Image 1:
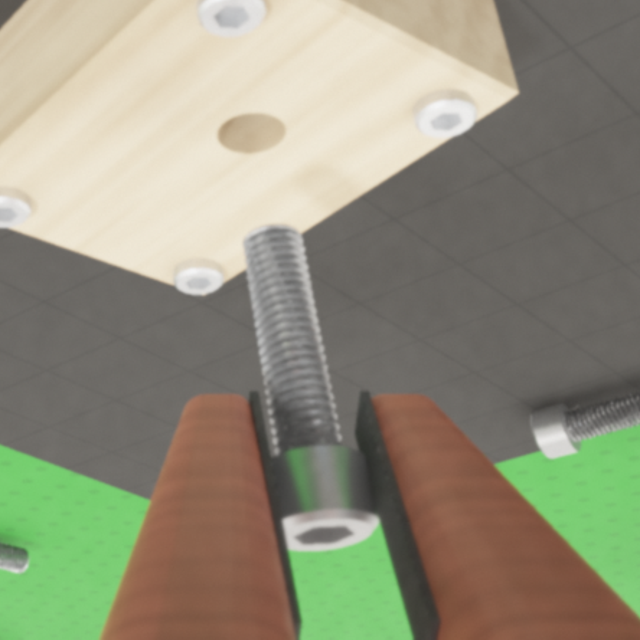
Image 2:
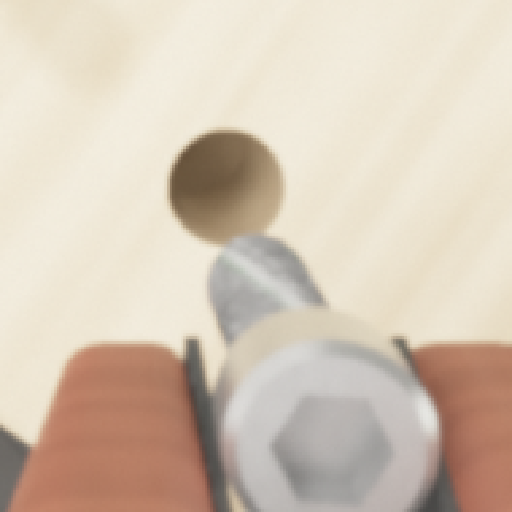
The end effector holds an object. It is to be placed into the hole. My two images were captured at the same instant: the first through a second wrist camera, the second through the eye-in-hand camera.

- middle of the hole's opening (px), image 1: [251, 133]
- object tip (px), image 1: [271, 238]
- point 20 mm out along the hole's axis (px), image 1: [268, 298]
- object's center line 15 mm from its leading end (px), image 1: [296, 378]
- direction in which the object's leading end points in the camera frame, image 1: [-0.06, -0.80, 0.60]
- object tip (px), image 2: [257, 284]
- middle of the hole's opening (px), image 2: [226, 187]
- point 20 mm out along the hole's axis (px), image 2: [283, 262]
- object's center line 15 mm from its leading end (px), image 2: [290, 358]
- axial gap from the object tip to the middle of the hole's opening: 14.6 mm
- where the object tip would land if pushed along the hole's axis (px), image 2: [218, 227]
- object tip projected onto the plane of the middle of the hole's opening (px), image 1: [258, 119]
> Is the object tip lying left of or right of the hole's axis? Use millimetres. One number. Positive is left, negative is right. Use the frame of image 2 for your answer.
0.5
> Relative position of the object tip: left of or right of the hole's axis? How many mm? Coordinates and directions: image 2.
left, 0.5 mm
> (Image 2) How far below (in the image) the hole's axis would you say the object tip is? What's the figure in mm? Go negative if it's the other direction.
2.5
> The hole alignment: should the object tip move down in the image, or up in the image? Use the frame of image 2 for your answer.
up
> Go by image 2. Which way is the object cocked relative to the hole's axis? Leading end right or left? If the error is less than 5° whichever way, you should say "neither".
neither
